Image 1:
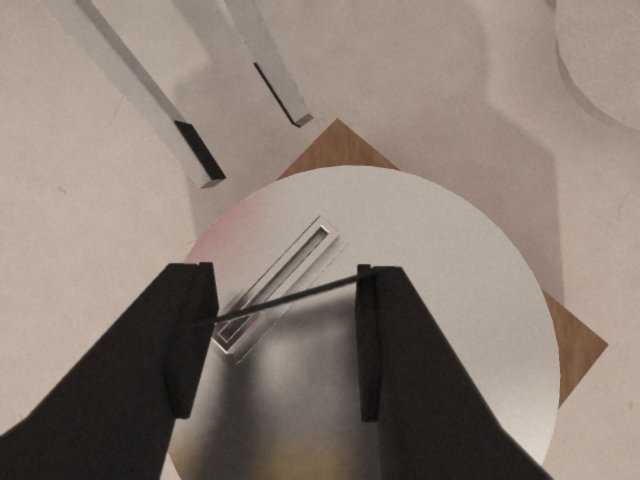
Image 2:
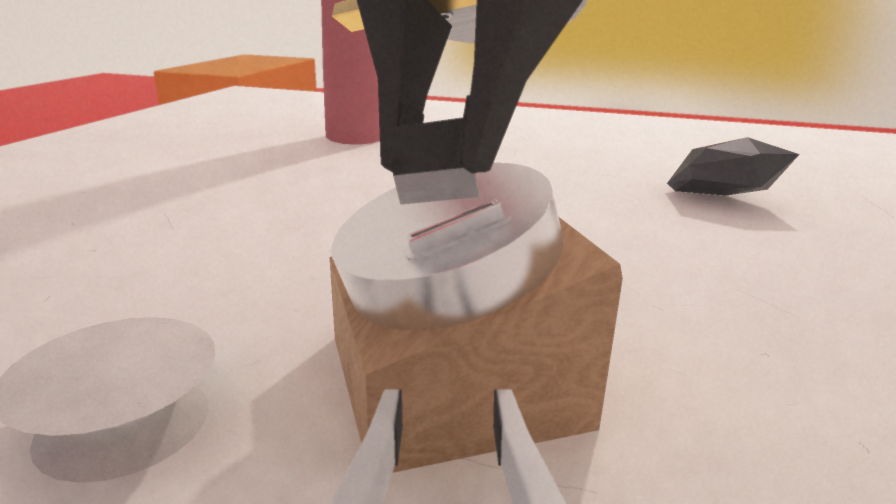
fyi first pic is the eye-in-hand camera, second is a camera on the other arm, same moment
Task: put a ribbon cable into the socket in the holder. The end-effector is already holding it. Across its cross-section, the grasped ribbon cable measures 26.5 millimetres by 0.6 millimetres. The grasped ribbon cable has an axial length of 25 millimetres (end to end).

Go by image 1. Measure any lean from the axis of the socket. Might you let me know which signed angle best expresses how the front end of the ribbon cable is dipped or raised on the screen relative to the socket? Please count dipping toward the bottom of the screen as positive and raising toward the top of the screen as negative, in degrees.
-6°
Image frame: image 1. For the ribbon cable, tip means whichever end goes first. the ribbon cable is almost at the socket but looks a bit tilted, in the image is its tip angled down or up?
its tip is angled up.
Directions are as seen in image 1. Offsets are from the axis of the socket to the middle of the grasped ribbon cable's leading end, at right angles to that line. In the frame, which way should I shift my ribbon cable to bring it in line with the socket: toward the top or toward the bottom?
top
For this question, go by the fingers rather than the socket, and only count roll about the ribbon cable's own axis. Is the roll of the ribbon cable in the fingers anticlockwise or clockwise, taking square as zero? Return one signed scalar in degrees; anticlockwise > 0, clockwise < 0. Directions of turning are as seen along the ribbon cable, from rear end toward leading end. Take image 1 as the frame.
17
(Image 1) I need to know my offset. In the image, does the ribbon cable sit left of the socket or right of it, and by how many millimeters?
Right of it, 5.5 mm
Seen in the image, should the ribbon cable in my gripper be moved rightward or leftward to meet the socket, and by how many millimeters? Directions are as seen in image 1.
Leftward, 5.5 mm
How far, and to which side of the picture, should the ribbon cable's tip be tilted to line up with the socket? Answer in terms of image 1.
2° to the left
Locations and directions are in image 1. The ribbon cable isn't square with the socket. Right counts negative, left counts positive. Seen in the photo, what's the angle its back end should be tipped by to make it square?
-2°
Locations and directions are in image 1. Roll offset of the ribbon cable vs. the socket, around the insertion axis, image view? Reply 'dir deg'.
cw 31
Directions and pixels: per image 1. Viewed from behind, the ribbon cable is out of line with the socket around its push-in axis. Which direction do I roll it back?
Counterclockwise
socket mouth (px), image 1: (274, 282)
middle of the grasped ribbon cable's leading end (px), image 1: (302, 297)
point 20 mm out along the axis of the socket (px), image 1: (261, 264)
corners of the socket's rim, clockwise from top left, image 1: (320, 226), (328, 232), (226, 341), (219, 333)
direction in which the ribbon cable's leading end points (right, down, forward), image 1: [0.05, 0.12, 0.99]
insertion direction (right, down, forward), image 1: [0.01, 0.22, 0.98]
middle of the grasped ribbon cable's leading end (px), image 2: (439, 200)
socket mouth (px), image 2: (452, 219)
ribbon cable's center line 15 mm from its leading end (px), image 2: (429, 155)
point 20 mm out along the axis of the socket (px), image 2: (434, 161)
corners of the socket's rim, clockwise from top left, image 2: (410, 234), (491, 201), (493, 203), (412, 236)
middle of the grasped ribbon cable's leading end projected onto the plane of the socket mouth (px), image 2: (443, 213)
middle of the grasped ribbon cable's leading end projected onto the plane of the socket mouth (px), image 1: (303, 300)
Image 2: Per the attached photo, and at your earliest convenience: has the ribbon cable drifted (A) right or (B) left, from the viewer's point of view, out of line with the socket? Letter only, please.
B
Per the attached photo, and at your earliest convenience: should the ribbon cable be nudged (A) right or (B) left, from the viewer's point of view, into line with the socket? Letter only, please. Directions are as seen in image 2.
A
